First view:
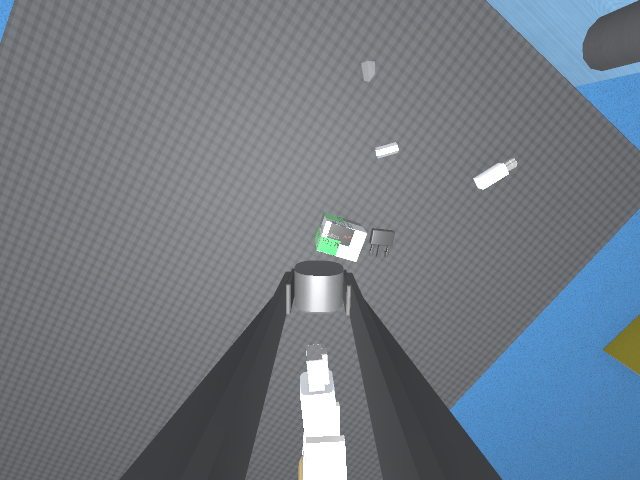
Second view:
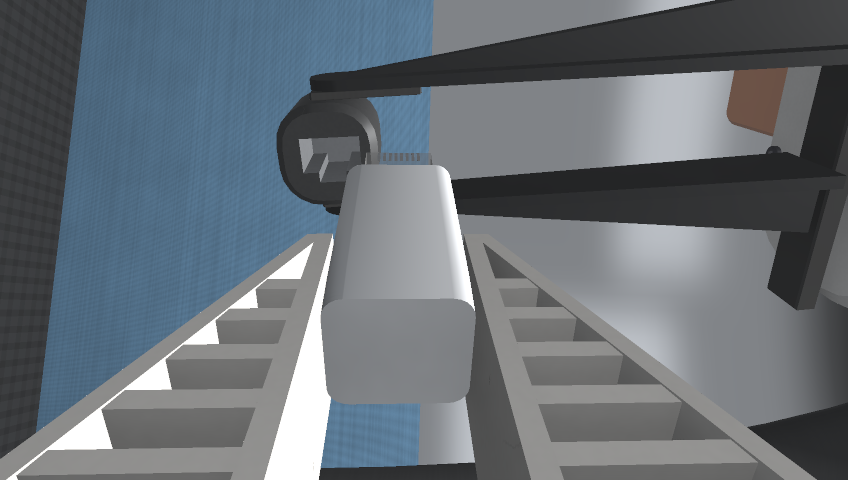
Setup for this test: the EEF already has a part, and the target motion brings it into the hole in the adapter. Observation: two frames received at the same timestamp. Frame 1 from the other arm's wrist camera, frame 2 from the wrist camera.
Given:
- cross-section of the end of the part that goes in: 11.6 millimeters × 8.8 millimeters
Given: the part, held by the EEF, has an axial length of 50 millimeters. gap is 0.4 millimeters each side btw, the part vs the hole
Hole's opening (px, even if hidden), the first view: (317, 305)

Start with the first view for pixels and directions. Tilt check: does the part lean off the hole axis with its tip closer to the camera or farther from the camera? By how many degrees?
0°

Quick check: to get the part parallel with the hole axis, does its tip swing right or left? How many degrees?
Right, 6°

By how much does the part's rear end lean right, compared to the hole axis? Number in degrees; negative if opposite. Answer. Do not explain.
6
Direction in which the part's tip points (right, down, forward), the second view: [-0.04, -0.50, 0.86]
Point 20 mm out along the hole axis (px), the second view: (318, 186)
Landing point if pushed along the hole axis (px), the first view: (314, 320)
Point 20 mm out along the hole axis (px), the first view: (316, 343)
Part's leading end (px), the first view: (313, 352)
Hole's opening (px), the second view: (330, 155)

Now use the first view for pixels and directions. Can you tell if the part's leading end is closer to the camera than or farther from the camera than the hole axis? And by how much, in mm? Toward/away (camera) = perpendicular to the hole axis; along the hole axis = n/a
Closer, 14.2 mm

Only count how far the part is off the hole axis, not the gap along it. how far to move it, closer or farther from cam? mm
farther, 14.2 mm
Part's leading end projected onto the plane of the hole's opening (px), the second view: (398, 147)

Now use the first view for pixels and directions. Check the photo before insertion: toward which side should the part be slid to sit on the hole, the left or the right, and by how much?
The right, 1.0 mm

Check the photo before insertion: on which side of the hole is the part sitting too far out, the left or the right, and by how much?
The left, 1.0 mm
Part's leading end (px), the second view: (398, 169)
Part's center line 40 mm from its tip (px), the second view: (398, 299)

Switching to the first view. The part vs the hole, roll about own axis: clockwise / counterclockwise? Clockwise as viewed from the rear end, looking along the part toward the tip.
Clockwise

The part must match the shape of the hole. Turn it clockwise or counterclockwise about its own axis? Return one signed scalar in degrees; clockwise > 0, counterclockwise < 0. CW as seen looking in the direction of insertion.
-4
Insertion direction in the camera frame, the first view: [0.02, -0.97, -0.24]

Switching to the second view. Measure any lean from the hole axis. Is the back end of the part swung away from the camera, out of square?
Yes

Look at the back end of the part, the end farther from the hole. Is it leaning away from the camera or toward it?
Away

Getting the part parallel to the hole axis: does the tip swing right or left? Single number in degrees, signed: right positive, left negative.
1

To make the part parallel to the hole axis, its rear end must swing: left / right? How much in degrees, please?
Left, 1°
